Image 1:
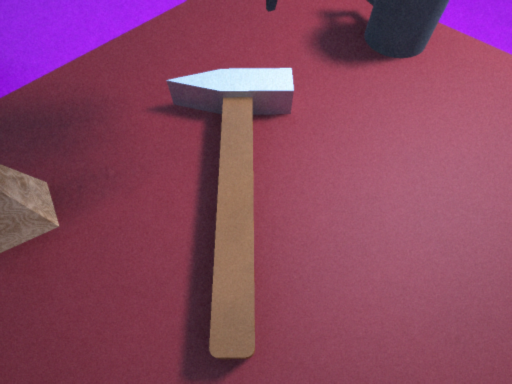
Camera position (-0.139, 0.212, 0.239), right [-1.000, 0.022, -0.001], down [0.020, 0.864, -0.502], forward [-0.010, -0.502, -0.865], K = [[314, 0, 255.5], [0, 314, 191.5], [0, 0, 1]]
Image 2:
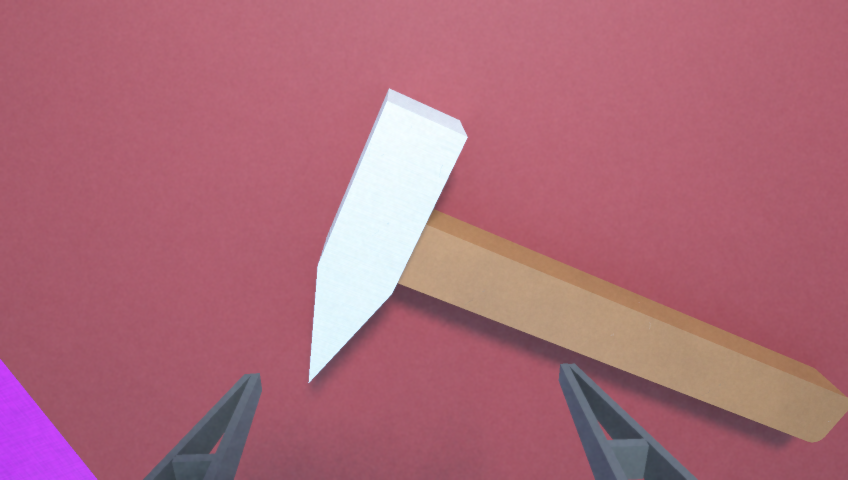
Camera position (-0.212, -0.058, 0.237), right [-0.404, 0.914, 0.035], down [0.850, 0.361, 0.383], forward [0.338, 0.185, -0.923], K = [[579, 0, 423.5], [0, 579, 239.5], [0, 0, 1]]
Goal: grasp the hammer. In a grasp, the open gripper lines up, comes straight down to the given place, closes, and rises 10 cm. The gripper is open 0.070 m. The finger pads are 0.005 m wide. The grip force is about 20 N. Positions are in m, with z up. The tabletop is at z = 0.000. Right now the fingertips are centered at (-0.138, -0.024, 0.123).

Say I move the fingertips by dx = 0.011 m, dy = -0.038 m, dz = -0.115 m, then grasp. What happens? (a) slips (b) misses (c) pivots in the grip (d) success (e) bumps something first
e

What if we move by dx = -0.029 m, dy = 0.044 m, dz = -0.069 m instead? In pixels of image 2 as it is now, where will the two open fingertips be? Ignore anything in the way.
(458, 233) and (661, 228)

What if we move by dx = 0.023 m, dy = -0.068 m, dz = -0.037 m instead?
(35, 288) and (284, 281)
